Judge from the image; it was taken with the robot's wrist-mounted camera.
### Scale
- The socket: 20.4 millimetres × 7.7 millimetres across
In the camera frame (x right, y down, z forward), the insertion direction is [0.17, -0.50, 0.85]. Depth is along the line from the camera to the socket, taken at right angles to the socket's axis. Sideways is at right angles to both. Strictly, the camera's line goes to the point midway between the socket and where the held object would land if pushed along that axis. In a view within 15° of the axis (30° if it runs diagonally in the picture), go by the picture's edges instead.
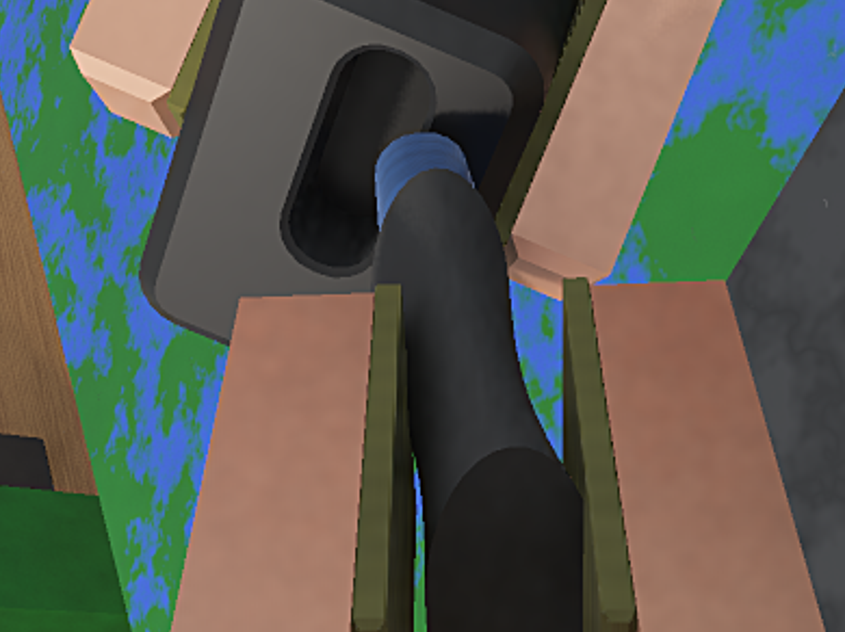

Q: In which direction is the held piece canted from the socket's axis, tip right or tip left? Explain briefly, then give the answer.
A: Tip at (423, 237)
30 mm back along its center line: (480, 467)
If it were straight, that would be at (337, 438)
The difference has a component of 141.5 px right
At about 15.05 px/mm, that's 141.5 / 15.05 = 9.4 mm
Its back end leans asin(9.4 / 30) = 18° that way, so its tip points left
So: left
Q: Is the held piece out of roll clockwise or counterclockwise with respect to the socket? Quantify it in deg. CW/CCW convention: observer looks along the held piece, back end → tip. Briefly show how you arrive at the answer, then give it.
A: Across its tip, its midline runs from (381, 241) to (465, 232)
Matched to the socket, that would run from (383, 227) to (463, 247)
So it's rolled about 23° counterclockwise
So: counterclockwise, 23°
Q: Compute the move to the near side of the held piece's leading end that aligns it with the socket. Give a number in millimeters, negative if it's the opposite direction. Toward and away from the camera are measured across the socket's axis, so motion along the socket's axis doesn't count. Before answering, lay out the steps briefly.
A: Tip at (423, 237), socket at (355, 166)
Gap along the axis ≈ 1.8 mm
Pushed straight in, it lands at (427, 227)
Its miss has a component of 23.6 px to the far side
Scale that way ≈ 10.8 px/mm
Offset = 23.6 / 10.8 = 2.2 mm
So: 2.2
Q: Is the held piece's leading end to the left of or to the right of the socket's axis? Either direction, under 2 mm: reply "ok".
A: right
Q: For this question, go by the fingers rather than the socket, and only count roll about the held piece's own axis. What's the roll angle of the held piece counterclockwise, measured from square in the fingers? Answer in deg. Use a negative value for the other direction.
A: 0
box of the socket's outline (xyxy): [286, 52, 428, 270]
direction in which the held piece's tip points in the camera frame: [-0.15, -0.57, 0.81]
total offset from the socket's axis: 7.8 mm
